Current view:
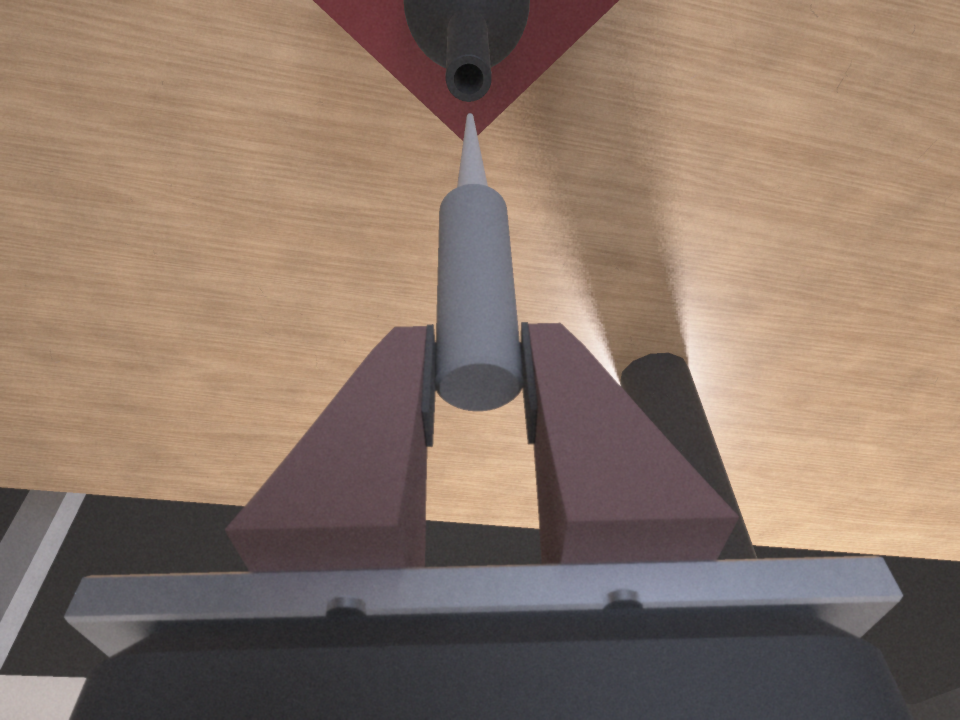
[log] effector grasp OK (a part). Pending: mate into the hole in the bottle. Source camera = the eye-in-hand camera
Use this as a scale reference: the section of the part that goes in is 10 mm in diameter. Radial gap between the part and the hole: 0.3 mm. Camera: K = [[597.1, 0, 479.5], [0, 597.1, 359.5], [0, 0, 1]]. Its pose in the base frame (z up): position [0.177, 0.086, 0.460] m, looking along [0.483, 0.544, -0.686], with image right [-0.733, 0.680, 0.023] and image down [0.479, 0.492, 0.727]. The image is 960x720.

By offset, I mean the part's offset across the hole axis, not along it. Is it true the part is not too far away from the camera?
Yes
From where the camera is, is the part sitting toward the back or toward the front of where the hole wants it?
front
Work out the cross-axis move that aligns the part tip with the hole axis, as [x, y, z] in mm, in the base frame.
[2.2, 2.2, 0.0]
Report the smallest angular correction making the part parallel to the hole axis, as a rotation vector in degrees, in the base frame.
[3, -2, 0]
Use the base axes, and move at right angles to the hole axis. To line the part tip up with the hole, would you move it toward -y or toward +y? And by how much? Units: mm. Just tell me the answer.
+y, 2.2 mm
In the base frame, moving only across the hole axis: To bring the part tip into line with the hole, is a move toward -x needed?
No
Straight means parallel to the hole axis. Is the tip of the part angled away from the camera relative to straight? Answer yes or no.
no
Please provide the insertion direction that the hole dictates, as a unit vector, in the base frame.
[0.00, 0.00, -1.00]
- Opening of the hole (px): (468, 79)
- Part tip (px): (470, 116)
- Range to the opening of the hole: 23.4 cm
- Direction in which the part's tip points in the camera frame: [-0.03, -0.76, 0.64]
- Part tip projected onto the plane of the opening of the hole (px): (468, 70)
